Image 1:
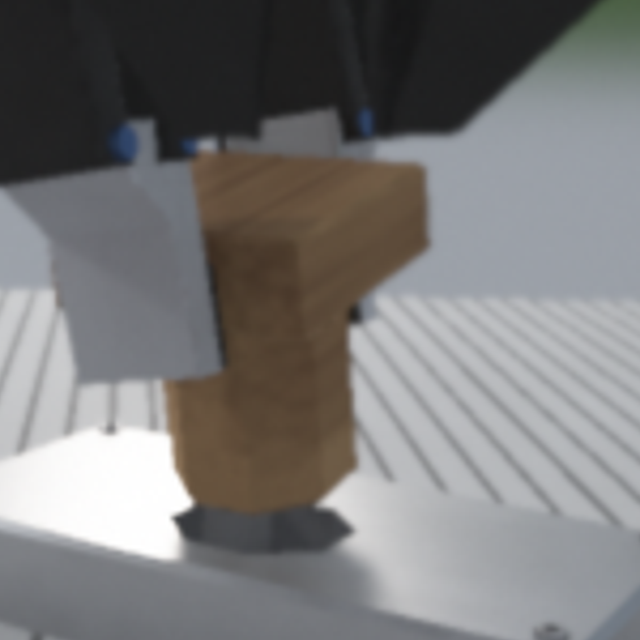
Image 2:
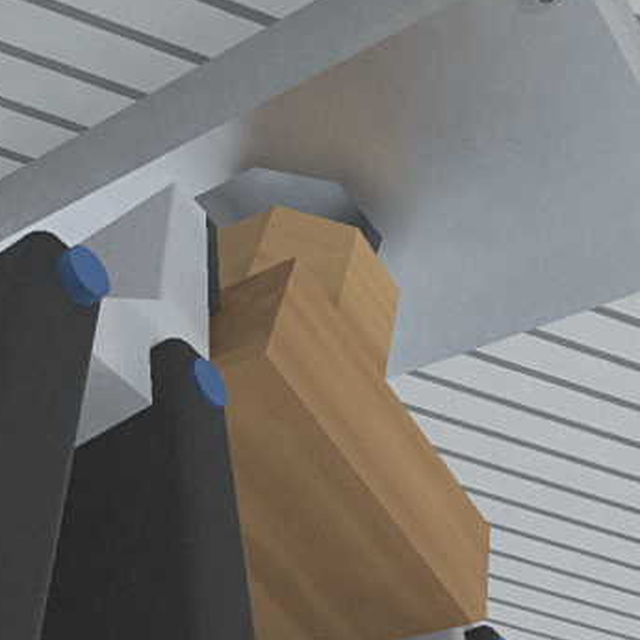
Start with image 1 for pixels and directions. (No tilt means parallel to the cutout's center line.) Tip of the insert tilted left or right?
Right
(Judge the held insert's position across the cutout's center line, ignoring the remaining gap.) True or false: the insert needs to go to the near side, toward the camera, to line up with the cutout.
True
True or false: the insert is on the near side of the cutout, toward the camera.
False
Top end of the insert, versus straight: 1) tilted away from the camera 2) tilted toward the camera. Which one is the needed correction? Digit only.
1
